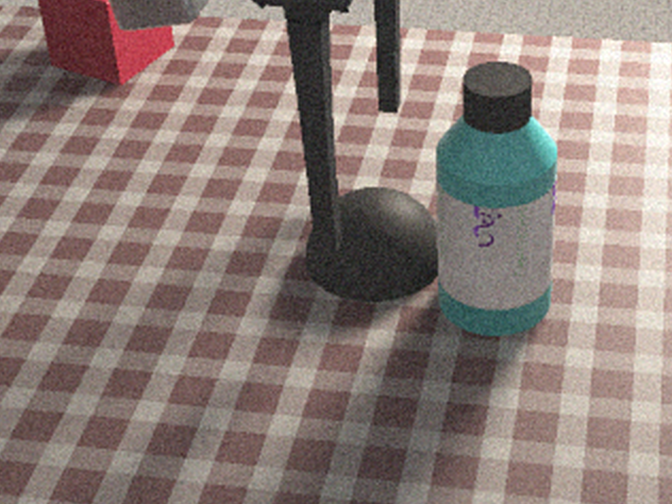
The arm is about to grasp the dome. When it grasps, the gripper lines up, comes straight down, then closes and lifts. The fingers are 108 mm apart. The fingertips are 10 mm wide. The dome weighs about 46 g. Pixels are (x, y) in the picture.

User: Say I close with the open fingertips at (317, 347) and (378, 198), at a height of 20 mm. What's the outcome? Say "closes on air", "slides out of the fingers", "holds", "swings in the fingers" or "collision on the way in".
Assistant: collision on the way in
